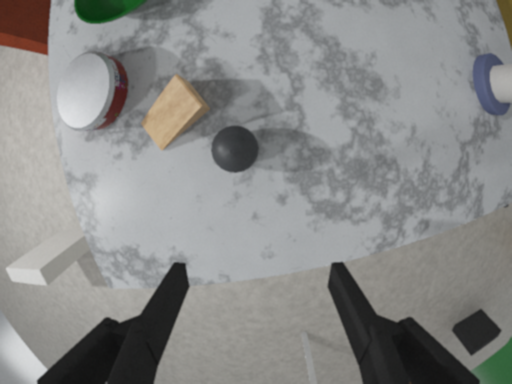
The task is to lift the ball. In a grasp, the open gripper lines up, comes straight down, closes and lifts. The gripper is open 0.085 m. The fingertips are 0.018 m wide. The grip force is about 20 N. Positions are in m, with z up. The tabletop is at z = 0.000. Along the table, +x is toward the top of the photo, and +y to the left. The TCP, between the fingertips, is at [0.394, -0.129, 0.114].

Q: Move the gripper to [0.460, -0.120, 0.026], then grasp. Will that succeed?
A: Yes.
